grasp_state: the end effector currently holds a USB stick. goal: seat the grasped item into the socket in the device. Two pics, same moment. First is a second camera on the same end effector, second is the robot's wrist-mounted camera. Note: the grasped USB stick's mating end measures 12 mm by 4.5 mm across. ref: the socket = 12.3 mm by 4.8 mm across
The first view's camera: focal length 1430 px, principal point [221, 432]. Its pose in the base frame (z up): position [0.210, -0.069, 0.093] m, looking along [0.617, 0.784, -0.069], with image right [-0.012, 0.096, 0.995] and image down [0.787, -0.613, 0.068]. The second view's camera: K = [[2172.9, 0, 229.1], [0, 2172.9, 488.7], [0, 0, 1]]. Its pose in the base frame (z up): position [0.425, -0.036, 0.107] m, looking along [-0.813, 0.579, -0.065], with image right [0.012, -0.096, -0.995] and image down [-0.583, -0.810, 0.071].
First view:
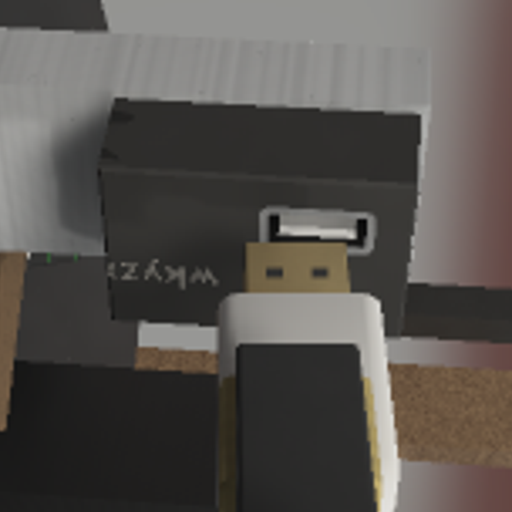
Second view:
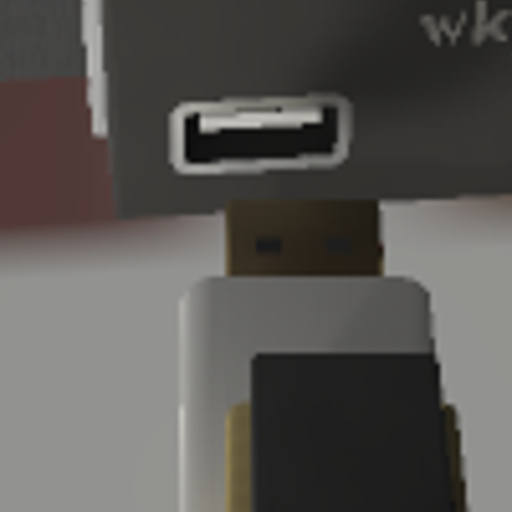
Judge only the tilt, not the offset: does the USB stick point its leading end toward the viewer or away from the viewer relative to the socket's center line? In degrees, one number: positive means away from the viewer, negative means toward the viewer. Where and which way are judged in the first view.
3
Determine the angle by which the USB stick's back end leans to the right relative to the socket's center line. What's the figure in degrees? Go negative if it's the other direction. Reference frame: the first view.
5
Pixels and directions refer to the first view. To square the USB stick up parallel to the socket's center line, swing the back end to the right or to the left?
Left
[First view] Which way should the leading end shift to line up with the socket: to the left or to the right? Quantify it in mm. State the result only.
2.4 mm right
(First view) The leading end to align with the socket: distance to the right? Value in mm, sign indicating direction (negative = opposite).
2.4
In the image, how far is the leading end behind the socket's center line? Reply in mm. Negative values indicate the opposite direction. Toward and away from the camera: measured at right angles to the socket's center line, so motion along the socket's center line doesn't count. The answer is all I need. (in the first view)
-2.7
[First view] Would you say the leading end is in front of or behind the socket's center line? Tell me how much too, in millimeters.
2.7 mm in front
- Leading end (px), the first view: [294, 256]
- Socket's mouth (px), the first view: [317, 231]
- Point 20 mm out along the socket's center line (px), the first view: [307, 345]
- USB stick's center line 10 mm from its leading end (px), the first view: [297, 312]
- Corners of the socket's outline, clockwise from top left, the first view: [267, 213], [368, 219], [365, 248], [267, 242]
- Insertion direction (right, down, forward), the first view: [0.10, -0.75, 0.65]
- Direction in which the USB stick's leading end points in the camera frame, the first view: [0.00, -0.72, 0.69]
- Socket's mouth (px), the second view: [260, 134]
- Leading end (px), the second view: [301, 221]
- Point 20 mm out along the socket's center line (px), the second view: [290, 289]
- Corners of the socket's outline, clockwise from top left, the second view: [183, 114], [337, 104], [336, 154], [185, 164]
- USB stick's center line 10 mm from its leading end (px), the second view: [304, 305]
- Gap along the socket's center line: 8.1 mm
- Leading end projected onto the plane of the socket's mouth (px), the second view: [289, 161]
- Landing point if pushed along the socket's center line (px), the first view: [298, 212]
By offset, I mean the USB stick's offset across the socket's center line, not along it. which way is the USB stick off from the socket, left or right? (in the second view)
right
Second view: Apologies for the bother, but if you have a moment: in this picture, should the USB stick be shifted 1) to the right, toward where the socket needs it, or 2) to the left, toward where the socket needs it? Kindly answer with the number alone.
2
